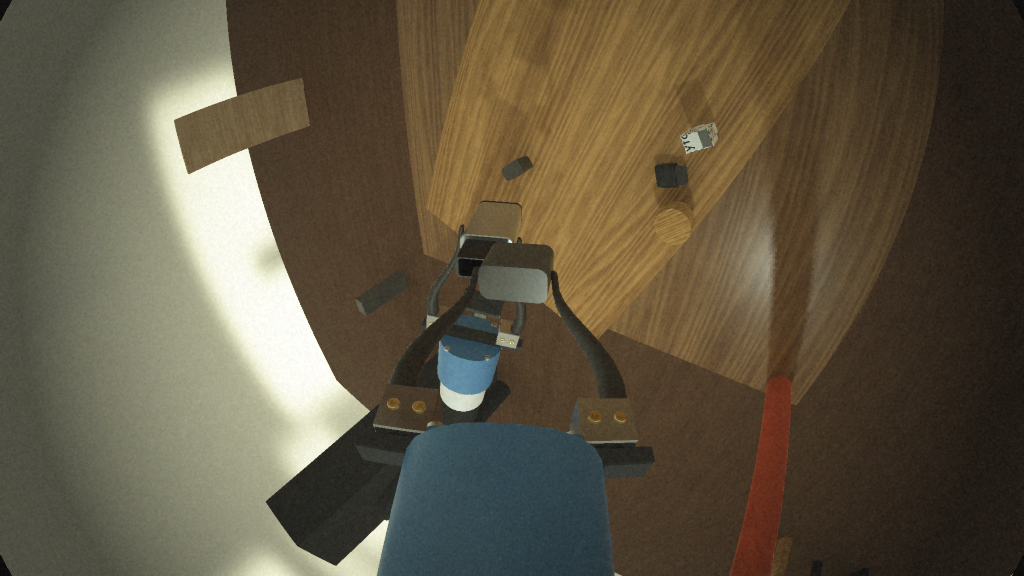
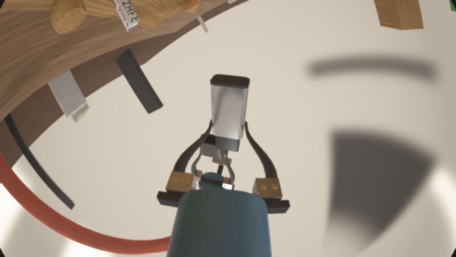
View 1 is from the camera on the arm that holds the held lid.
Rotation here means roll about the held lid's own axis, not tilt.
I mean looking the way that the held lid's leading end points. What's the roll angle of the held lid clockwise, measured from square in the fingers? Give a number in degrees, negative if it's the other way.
-5

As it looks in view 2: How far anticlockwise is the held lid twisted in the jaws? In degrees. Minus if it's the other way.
-5
